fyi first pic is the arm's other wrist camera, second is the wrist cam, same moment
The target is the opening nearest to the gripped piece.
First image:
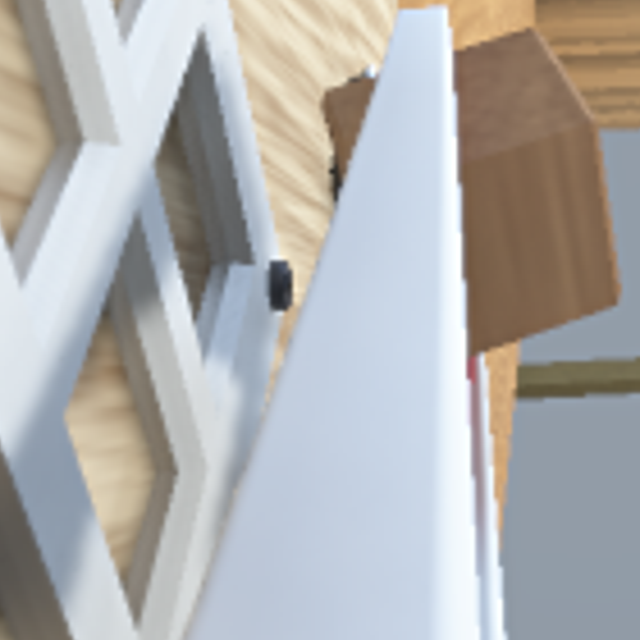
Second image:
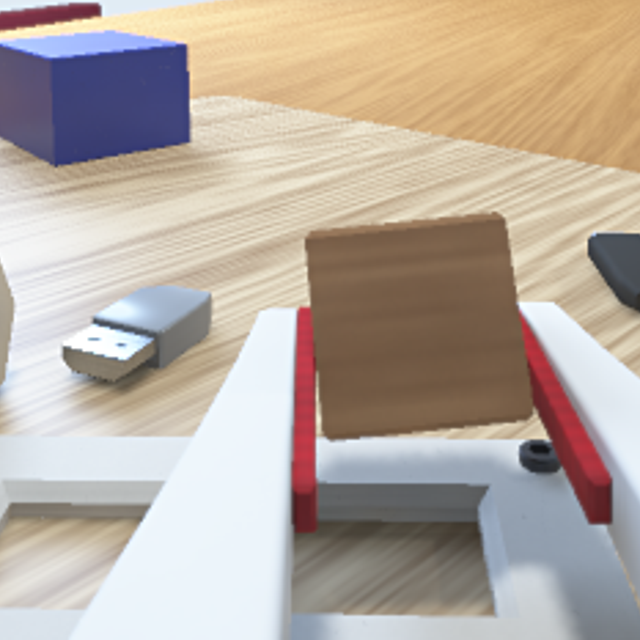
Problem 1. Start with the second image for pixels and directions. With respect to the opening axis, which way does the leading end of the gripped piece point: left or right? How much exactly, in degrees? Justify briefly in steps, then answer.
Leading end at x=422, y=417
20 mm back along its center line: x=402, y=249
If it were straight, that would be at x=419, y=259
The difference has a component of 15.8 px left
At about 7.97 px/mm, that's 15.8 / 7.97 = 2.0 mm
Its rear end leans asin(2.0 / 20) = 6° that way, so its leading end points right
=> 6 degrees right
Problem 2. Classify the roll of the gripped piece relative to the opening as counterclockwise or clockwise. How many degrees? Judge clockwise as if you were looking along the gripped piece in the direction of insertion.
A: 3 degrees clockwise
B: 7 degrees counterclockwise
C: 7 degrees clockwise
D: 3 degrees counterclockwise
D
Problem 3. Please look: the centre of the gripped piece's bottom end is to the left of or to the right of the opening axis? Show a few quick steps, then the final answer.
Leading end at x=422, y=417, opening at x=377, y=542
Gap along the axis ≈ 13.5 mm
Pushed straight in, it lands at x=424, y=522
Its miss has a component of 47.5 px right
Scale that way ≈ 8.19 px/mm
Offset = 47.5 / 8.19 = 5.8 mm
=> Right
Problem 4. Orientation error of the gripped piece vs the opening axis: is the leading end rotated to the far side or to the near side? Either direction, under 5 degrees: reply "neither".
Near side
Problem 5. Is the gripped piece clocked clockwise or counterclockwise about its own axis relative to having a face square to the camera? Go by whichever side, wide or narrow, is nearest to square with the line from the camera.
Counterclockwise
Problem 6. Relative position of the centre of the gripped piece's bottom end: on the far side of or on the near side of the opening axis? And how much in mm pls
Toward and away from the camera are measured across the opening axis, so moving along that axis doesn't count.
3.8 mm to the far side
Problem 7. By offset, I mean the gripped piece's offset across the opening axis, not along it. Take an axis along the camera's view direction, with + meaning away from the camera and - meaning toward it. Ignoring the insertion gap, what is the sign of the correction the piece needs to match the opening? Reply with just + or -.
-
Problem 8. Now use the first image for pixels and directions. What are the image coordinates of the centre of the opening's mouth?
x=210, y=220
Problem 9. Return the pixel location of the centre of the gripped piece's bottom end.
x=362, y=237
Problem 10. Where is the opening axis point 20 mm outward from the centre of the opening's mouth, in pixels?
x=419, y=209
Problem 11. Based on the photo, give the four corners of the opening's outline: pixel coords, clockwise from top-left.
x=202, y=49, x=249, y=262, x=218, y=392, x=162, y=168
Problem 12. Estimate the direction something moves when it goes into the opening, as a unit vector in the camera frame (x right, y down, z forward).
[-1.00, 0.05, -0.01]
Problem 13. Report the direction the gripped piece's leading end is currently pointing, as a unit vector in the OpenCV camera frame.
[-0.93, 0.30, -0.21]
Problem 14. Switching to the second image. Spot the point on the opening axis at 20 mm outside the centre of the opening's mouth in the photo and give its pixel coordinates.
x=373, y=381
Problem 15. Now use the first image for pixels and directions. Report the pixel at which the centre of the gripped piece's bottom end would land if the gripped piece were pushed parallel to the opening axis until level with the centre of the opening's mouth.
x=227, y=244
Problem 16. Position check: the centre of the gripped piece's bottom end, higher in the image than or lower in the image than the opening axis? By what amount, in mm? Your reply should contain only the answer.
2.4 mm lower
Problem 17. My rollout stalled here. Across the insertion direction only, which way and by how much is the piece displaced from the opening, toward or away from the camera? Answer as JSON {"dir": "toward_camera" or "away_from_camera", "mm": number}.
{"dir": "away_from_camera", "mm": 6.5}
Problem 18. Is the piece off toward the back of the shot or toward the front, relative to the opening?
Toward the back
